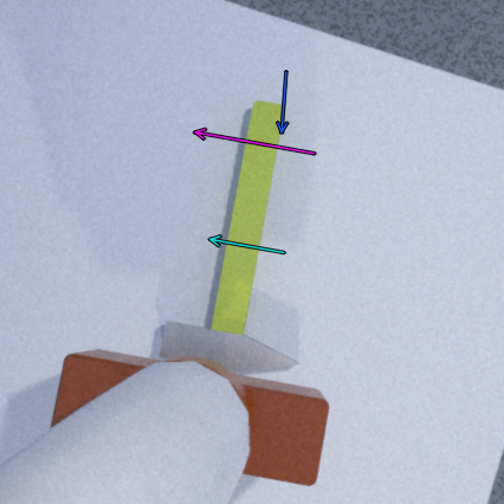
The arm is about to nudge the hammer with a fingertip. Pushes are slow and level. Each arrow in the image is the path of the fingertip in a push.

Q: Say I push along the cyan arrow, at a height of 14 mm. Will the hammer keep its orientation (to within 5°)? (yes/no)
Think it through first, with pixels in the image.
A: The push goes from (284, 252) to (210, 239).
In the image, it goes mostly left.
The center of mass is at (222, 334).
The push's line passes above the center of mass.
Pushing left, above the center of mass, turns it counterclockwise.
Answer: no
